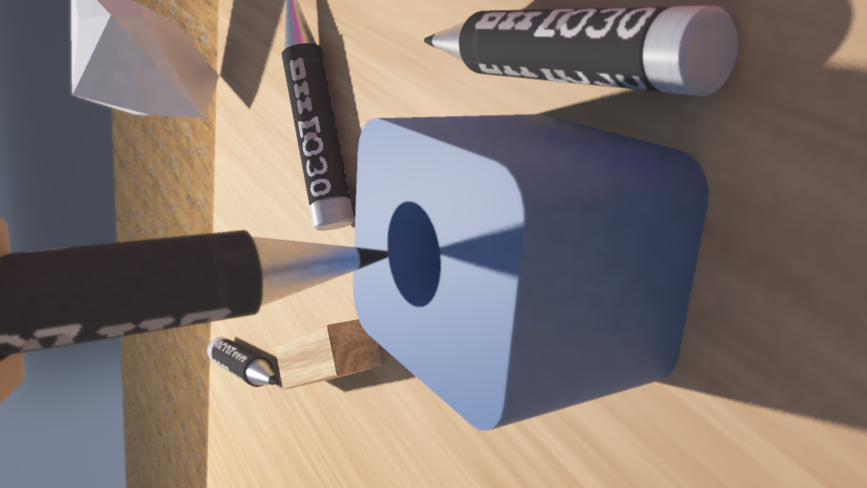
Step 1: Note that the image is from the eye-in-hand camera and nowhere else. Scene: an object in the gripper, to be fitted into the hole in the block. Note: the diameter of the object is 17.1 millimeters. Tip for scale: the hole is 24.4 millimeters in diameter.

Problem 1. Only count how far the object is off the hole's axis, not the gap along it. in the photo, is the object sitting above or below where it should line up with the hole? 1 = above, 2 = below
1
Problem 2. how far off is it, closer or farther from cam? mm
closer, 1.9 mm
